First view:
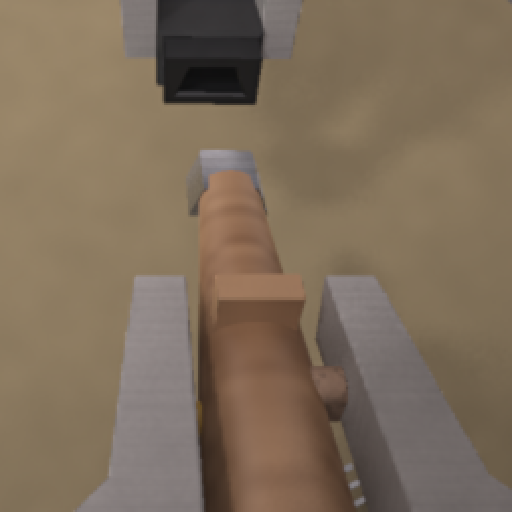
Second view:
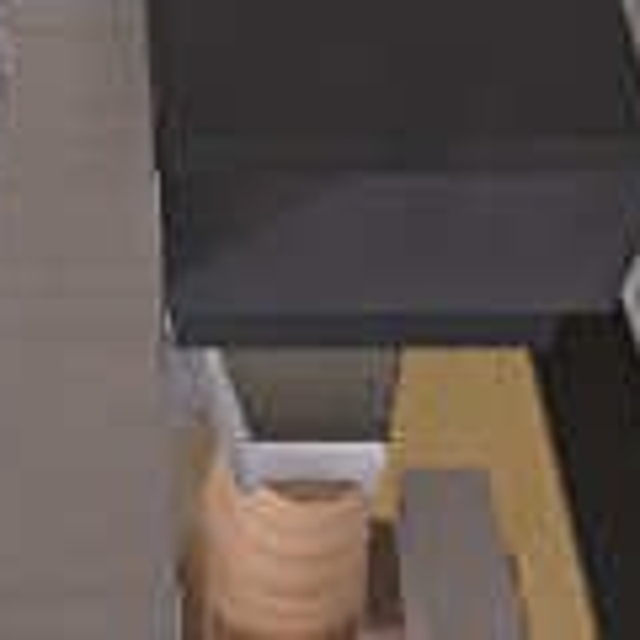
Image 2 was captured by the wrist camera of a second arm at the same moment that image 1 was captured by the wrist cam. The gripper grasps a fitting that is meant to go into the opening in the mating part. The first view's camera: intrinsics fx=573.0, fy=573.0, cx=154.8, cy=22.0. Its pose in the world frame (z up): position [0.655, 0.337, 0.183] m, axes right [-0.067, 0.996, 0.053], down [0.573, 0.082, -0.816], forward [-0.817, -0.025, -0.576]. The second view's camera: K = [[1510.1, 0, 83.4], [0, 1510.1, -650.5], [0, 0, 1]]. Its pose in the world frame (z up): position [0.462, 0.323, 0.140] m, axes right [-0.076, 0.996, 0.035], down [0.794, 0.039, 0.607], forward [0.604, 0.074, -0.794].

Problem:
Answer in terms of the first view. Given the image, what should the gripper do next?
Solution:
It's lined up and straight, so guide it straight in.
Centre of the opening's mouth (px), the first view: (211, 82)
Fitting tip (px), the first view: (224, 162)
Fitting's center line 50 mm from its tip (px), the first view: (272, 491)
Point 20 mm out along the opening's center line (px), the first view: (221, 147)
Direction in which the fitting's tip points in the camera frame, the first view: [-0.01, -0.55, 0.84]
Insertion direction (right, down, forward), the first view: [-0.01, -0.55, 0.84]
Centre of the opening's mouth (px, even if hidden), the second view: (344, 223)
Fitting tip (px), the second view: (312, 388)
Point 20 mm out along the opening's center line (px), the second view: (314, 364)
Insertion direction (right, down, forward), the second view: [0.00, -0.81, -0.58]
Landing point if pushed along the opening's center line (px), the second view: (346, 224)
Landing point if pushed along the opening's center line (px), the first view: (212, 81)
